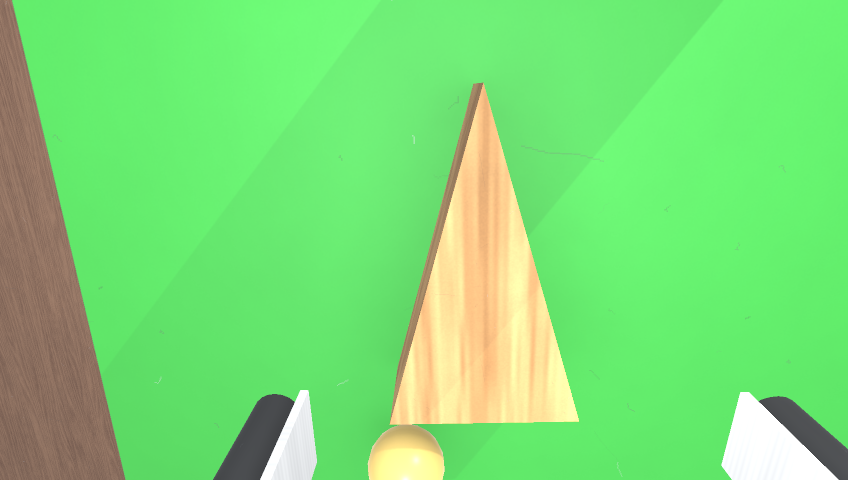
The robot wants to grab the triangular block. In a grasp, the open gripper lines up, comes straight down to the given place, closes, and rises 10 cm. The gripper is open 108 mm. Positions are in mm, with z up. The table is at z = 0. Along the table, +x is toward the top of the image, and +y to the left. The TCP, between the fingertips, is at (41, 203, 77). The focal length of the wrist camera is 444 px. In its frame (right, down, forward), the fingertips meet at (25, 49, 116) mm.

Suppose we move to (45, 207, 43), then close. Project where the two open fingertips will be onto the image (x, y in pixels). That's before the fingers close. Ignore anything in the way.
(326, 342) and (654, 342)

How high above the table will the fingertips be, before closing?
43 mm

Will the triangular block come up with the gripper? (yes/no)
no

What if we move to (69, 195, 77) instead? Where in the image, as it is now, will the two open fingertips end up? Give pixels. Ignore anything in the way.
(332, 332) and (786, 332)

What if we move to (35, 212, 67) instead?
(292, 414) and (668, 416)

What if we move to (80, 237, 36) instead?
(230, 235) and (564, 233)

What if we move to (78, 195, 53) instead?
(350, 261) and (730, 260)

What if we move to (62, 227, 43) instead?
(261, 296) and (598, 295)

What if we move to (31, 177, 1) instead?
(419, 318) and (672, 318)

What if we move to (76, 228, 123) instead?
(29, 455) and (808, 462)

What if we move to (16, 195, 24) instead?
(373, 380) and (650, 381)
